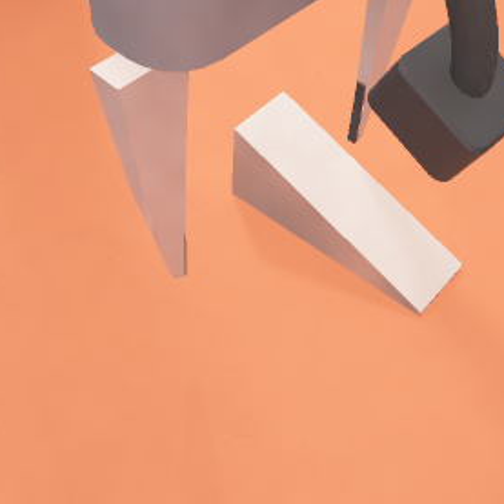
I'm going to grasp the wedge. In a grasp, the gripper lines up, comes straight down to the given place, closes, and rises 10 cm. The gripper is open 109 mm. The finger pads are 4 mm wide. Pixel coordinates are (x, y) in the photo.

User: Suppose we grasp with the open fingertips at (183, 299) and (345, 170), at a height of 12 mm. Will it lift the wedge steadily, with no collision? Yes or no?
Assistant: Yes
